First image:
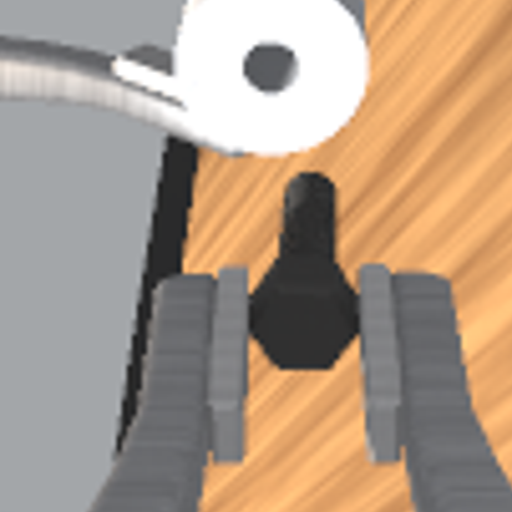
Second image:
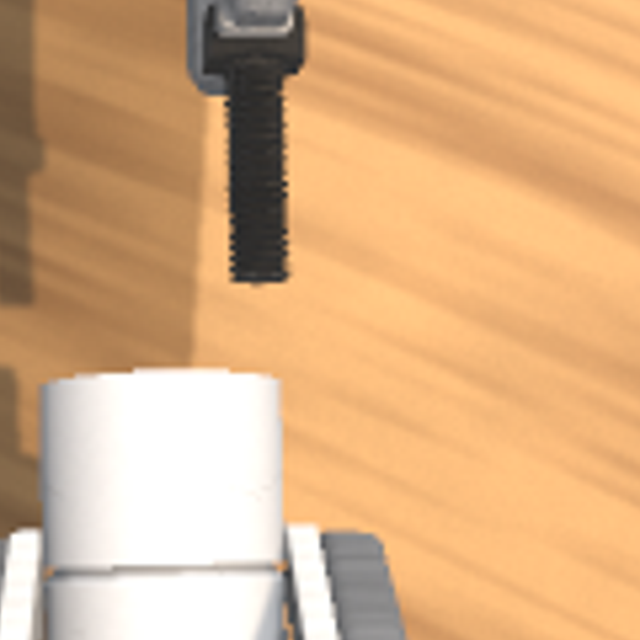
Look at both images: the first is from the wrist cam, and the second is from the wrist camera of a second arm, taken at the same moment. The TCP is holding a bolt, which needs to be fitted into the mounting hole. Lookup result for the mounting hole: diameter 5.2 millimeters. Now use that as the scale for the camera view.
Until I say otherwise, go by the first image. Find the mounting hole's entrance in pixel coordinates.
[270, 67]
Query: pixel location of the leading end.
[310, 194]
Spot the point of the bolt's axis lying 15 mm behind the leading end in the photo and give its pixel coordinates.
[305, 279]
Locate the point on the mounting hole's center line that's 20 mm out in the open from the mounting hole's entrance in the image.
[262, 163]
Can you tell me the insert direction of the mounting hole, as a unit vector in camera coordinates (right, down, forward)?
[-0.03, -0.57, 0.82]
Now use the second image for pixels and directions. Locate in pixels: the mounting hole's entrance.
[159, 385]
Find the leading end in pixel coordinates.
[260, 279]
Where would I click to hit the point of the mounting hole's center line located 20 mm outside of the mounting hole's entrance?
[153, 130]
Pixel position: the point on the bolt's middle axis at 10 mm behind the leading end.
[256, 158]
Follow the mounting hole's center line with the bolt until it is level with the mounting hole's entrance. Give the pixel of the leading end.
[263, 390]
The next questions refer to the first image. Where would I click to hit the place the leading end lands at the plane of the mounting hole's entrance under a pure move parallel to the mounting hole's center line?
[311, 151]
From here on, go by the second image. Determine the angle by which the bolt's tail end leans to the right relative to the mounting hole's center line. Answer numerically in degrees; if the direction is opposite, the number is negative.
0
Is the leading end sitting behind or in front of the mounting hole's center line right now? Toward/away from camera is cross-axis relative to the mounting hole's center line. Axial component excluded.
Behind
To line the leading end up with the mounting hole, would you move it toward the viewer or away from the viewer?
Toward
